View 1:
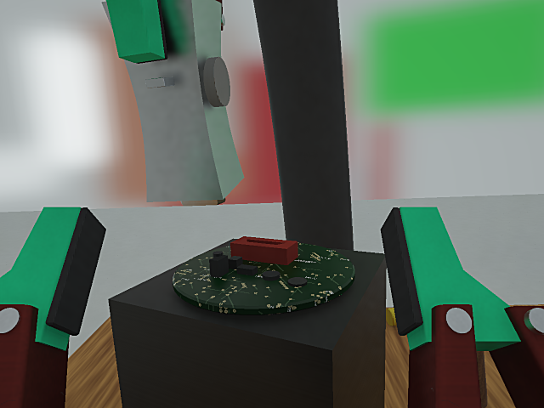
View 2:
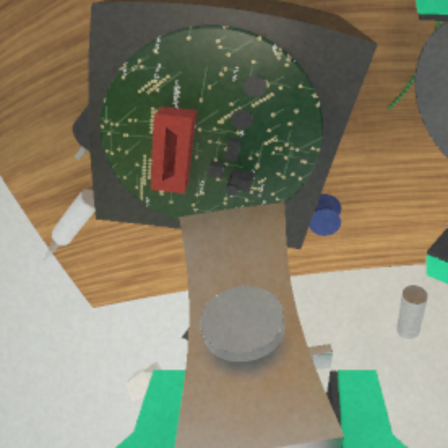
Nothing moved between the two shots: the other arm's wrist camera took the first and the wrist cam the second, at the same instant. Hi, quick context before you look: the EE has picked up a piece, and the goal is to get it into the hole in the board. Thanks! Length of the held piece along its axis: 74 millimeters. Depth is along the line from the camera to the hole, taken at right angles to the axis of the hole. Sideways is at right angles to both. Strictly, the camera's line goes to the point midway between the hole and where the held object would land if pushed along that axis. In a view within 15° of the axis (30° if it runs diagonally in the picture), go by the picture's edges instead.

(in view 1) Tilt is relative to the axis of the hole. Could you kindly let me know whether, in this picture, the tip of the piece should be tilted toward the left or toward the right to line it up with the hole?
The tip should be tilted toward the left.

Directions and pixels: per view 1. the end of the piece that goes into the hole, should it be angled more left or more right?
left

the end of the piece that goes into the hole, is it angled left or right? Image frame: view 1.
right

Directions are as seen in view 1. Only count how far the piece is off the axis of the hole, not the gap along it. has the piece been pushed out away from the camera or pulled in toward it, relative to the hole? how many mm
pulled in toward the camera, 15.9 mm

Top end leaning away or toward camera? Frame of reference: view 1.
toward

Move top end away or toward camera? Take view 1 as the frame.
away

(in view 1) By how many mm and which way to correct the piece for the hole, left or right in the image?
26.0 mm right

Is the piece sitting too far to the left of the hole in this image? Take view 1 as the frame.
Yes
